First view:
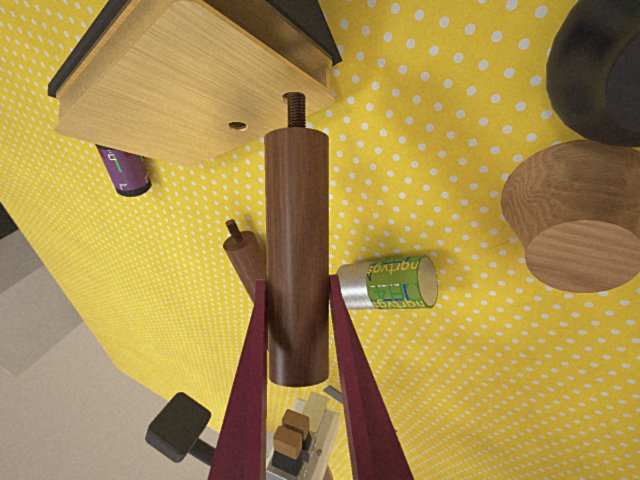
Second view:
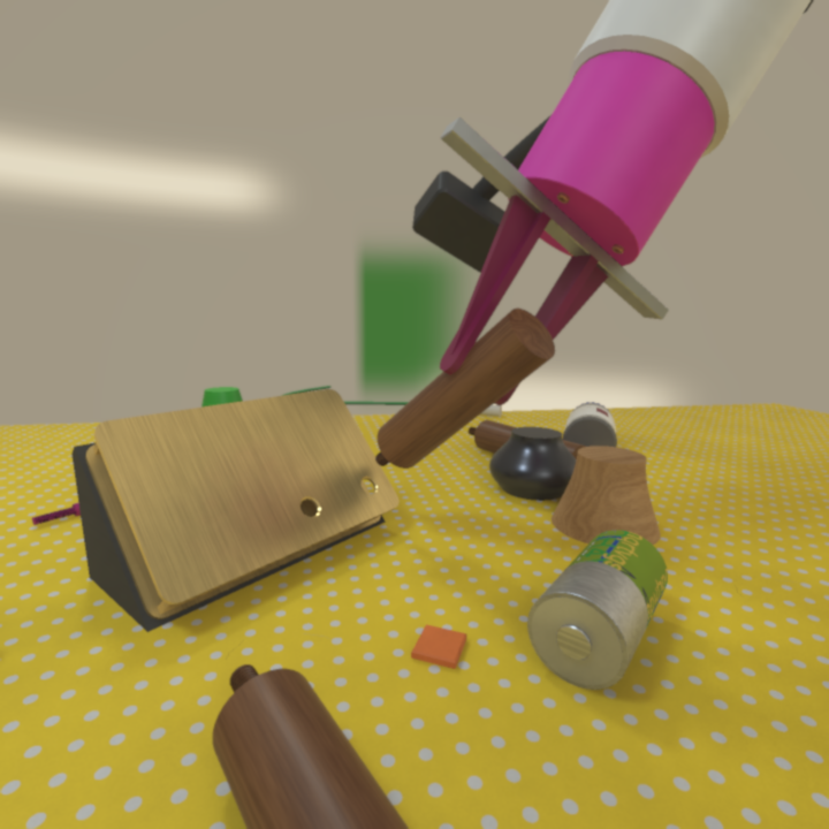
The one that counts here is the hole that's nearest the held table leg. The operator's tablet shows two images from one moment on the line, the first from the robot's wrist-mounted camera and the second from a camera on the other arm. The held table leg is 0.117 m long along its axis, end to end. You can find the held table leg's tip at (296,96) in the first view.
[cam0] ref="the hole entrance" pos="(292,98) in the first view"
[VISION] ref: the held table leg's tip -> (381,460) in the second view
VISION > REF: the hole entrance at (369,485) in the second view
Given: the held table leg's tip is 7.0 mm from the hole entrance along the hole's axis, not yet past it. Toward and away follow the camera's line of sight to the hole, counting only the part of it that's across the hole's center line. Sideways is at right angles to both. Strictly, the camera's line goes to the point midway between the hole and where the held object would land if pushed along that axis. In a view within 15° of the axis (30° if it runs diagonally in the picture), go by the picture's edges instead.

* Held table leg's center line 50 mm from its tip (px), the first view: (297,213)
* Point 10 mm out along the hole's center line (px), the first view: (293,118)
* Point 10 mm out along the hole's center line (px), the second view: (379,476)
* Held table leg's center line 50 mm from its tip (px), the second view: (433,416)
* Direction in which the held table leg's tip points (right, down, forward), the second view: [-0.55, 0.48, 0.68]
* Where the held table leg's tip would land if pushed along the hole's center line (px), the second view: (374,466)
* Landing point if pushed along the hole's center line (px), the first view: (295,80)

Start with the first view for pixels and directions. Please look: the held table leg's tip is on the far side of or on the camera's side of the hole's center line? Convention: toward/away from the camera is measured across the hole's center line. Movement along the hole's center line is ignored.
Camera's side

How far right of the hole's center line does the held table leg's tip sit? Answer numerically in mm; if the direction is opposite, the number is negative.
+1.6

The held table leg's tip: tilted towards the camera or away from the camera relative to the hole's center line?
Towards

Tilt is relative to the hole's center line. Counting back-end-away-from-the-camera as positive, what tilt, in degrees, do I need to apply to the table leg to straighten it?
-5 degrees

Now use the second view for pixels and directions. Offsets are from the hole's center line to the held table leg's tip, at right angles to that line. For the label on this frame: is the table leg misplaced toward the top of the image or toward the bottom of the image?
Top

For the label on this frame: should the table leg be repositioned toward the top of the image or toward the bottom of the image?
Bottom
